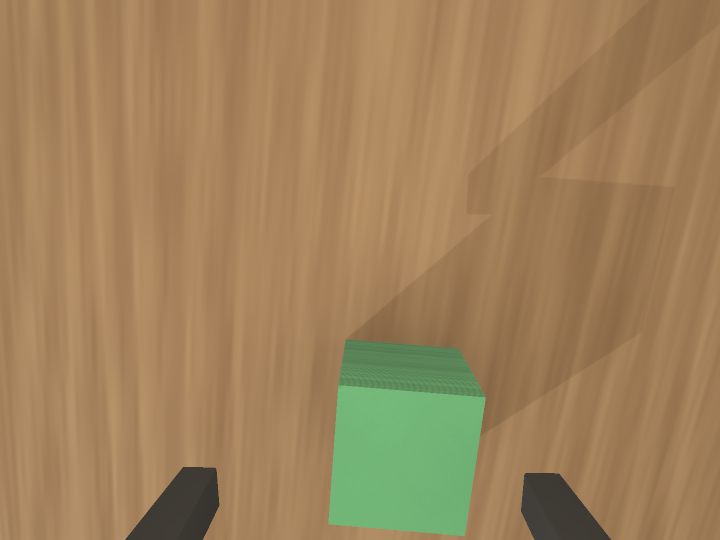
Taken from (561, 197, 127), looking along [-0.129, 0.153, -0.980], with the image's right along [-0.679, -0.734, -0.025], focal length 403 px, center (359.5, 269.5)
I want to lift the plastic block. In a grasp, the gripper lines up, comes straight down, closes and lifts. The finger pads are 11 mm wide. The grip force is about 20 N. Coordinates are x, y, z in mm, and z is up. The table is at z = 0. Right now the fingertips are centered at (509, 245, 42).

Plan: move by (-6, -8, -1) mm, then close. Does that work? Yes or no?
No

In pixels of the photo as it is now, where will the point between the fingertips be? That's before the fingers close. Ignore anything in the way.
(408, 483)

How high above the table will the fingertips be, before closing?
41 mm
